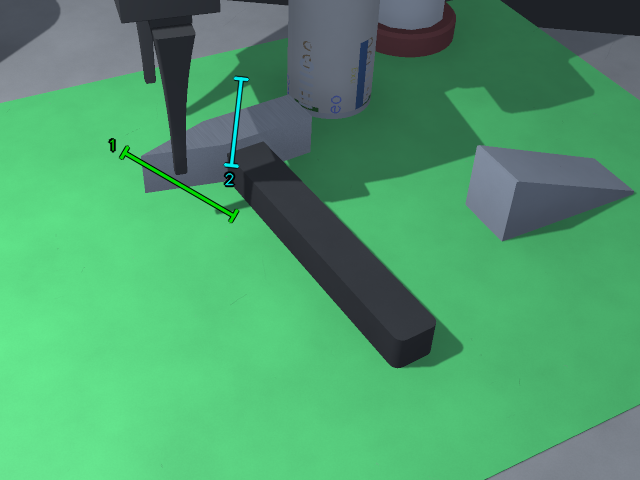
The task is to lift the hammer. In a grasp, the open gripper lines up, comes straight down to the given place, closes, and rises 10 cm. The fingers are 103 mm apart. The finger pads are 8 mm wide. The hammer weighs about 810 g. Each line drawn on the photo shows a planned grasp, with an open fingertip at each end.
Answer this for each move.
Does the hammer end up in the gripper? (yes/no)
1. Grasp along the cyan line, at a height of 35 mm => no
